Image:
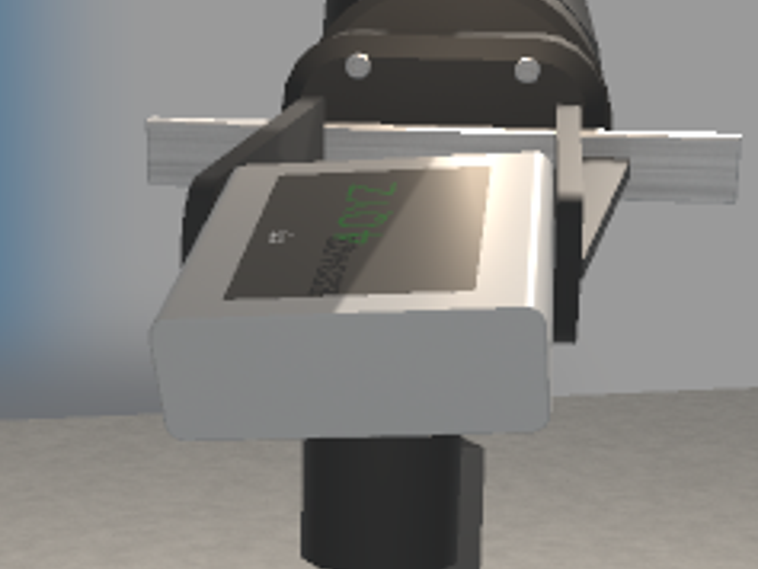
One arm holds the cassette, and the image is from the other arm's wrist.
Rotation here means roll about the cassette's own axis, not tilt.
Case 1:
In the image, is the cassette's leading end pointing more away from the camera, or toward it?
toward
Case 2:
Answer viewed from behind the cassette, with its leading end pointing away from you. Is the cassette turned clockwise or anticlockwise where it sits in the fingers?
clockwise
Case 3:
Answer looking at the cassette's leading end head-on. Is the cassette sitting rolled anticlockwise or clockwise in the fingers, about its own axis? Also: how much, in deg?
anticlockwise, 5°
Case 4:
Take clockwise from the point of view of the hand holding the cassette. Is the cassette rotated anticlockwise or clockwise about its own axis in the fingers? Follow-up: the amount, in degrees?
clockwise, 5°
